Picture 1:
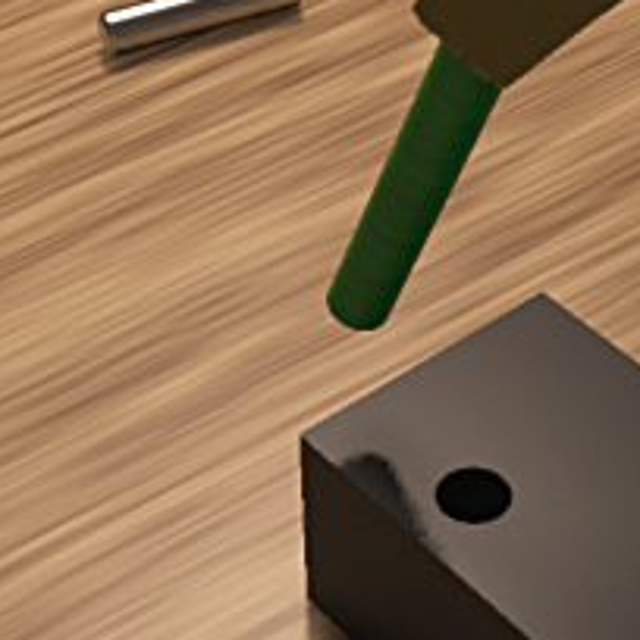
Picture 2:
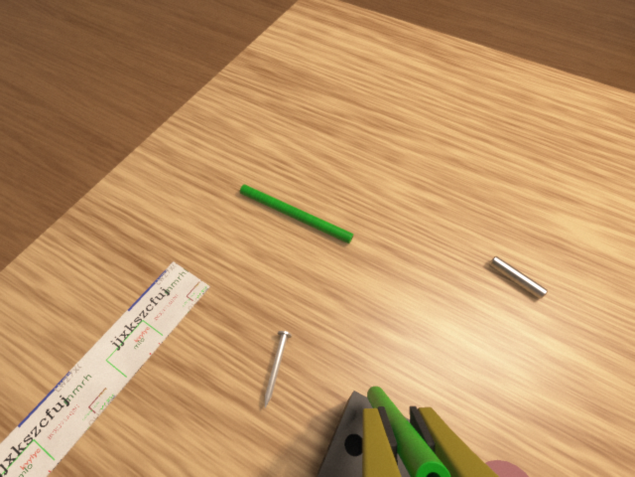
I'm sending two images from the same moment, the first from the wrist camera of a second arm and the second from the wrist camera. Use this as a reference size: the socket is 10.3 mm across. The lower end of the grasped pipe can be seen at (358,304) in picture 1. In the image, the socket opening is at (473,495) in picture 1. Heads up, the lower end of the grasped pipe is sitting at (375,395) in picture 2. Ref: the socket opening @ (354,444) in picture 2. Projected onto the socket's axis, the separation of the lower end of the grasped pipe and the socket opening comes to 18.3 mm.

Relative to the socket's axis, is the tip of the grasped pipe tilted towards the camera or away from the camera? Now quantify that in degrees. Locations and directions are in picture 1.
away, 10°

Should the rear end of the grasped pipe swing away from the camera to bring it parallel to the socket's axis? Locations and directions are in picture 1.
yes

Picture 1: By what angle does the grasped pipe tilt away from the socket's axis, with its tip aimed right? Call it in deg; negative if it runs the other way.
-17

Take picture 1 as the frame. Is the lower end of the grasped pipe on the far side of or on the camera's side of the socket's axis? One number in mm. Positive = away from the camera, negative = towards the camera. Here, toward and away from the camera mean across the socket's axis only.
16.9

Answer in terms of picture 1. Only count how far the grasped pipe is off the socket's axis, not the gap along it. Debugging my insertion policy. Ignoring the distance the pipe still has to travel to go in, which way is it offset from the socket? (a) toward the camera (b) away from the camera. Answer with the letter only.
b

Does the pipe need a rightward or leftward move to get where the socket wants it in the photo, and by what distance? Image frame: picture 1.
Rightward, 15.6 mm
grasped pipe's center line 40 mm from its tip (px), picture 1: (459,91)
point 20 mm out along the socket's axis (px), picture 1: (479,386)
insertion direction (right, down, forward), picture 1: [0.05, 0.62, 0.78]
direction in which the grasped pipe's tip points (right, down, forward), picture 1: [-0.24, 0.45, 0.86]
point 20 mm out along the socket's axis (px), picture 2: (359,442)
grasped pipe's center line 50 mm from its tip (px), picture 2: (394,423)
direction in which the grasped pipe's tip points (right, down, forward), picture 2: [0.03, 0.19, 0.98]
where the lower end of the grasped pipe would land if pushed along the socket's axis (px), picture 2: (370,400)
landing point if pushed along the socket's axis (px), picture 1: (359,403)
